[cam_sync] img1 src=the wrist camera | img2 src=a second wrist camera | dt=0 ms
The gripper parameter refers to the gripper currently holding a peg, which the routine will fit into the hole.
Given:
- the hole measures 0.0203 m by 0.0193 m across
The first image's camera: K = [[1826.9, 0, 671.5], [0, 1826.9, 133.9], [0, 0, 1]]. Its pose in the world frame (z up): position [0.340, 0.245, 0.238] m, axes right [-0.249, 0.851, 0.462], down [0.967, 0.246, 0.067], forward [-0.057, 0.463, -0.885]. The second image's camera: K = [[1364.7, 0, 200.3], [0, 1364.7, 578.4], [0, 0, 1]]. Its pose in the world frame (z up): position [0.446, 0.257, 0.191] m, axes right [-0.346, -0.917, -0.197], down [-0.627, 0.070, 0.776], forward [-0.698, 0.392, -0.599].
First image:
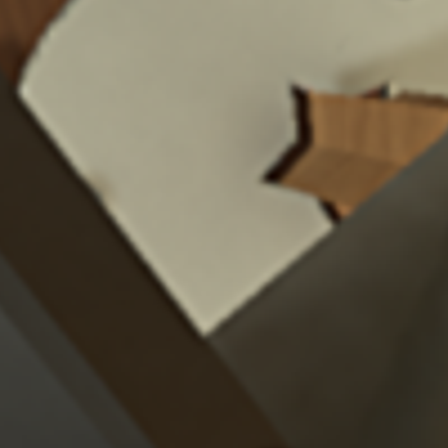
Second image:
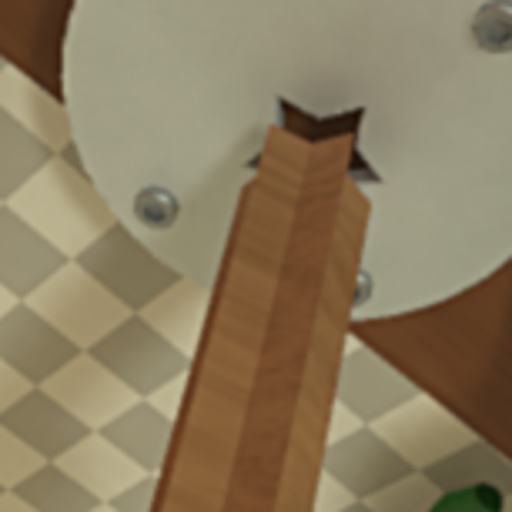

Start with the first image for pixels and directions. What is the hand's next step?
It's lined up and straight, so slide it straight in.

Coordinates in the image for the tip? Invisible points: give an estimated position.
(355, 157)

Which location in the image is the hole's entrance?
(341, 153)

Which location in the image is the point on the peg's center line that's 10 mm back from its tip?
(382, 163)

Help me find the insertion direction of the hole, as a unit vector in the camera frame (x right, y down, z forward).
[-0.46, -0.07, 0.88]

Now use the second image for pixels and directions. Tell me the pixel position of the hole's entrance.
(315, 155)

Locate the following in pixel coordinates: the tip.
(308, 175)

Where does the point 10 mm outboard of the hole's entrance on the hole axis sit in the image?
(305, 197)

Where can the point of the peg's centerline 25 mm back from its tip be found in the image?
(281, 288)

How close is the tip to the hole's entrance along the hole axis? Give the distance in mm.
4.8 mm

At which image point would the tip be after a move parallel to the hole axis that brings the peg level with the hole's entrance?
(313, 155)

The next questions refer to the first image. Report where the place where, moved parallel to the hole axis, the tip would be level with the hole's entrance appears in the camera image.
(343, 154)

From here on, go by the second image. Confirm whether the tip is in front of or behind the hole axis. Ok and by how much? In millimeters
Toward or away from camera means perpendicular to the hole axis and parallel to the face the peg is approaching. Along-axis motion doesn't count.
behind, 0.1 mm
